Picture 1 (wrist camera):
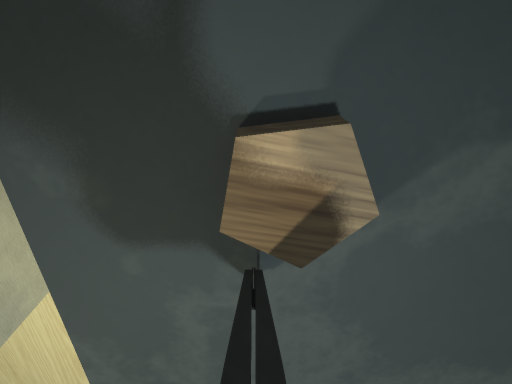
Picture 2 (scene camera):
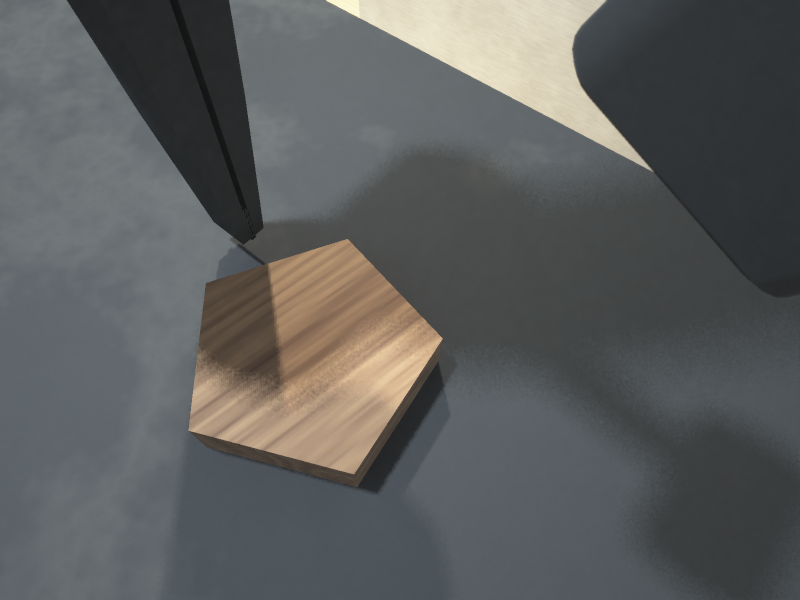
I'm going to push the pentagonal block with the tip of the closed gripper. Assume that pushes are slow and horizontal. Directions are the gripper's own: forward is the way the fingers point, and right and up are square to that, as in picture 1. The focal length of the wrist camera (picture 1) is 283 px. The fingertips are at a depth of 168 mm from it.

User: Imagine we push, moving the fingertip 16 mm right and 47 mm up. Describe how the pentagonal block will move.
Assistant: It slides along with almost no turn.
